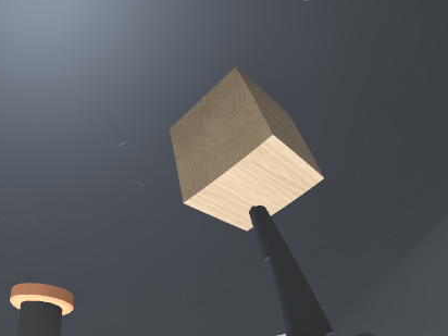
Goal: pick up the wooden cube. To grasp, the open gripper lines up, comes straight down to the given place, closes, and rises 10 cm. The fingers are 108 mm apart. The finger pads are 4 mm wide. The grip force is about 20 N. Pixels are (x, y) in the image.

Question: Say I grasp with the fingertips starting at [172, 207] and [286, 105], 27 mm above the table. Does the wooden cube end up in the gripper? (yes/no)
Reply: yes
